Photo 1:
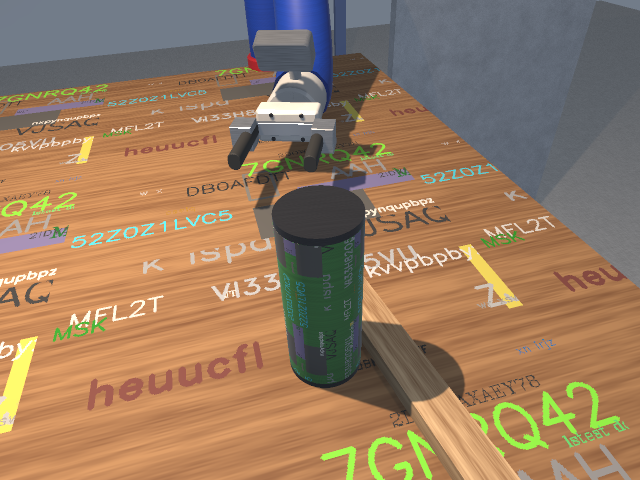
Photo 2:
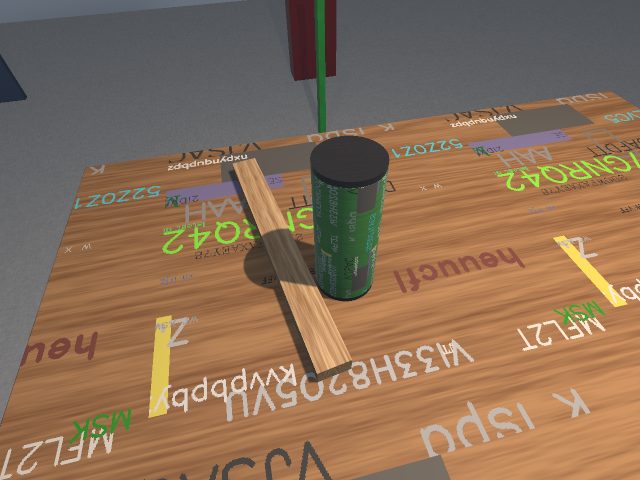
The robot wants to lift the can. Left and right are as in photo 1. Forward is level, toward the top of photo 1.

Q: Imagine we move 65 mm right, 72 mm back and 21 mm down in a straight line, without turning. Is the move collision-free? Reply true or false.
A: true
